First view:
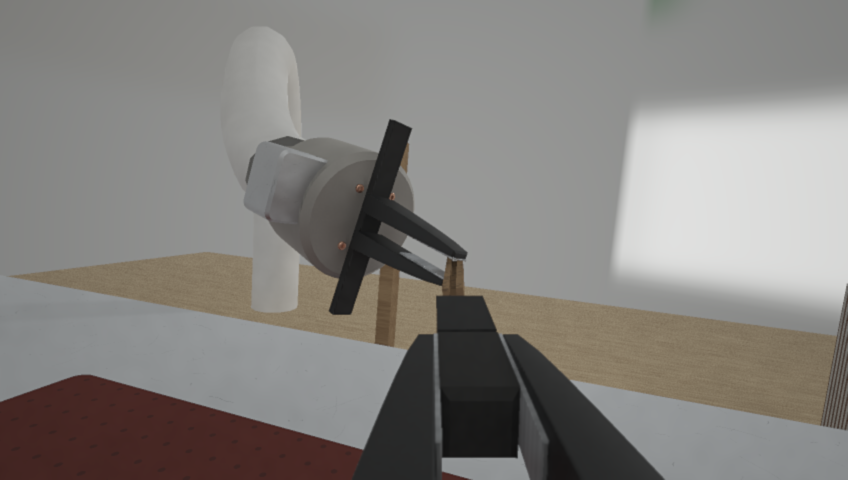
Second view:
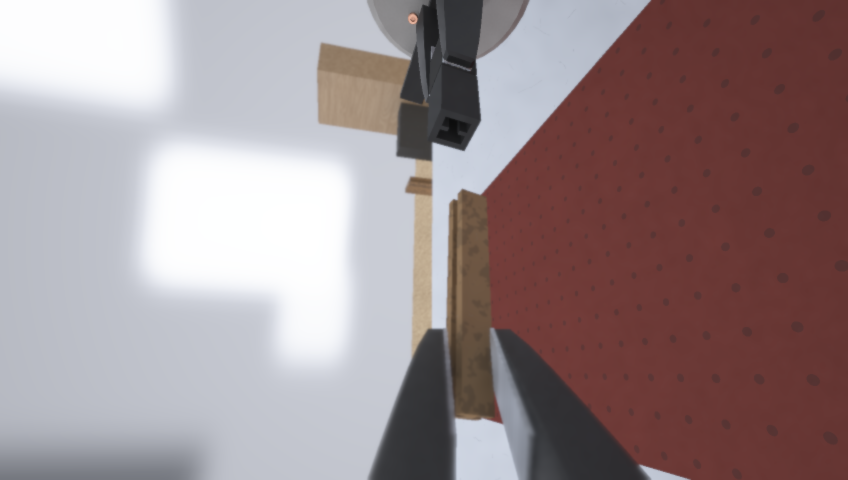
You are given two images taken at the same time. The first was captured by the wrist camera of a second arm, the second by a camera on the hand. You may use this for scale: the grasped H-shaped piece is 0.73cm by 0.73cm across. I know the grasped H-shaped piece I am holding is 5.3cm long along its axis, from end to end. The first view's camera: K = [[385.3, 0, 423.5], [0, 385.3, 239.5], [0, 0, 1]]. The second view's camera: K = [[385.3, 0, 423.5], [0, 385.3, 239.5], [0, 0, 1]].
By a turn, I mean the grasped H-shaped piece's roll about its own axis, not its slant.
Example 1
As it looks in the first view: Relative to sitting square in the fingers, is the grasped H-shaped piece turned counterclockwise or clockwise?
Counterclockwise
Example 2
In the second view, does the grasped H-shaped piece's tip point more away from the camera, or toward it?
Away
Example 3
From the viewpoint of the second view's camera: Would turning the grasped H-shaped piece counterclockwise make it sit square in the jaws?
Yes
